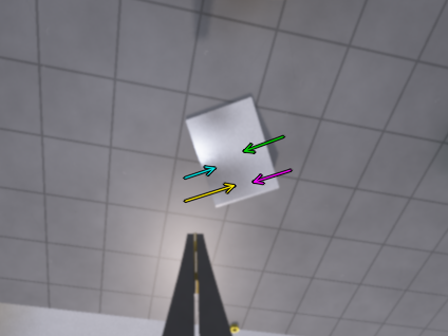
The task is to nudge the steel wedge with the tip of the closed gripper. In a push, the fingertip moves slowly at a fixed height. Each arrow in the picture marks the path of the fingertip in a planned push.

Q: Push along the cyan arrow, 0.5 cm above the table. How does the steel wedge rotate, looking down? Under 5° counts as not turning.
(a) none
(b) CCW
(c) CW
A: a

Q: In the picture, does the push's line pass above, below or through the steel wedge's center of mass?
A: Through it

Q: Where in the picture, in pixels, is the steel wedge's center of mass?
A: (235, 162)
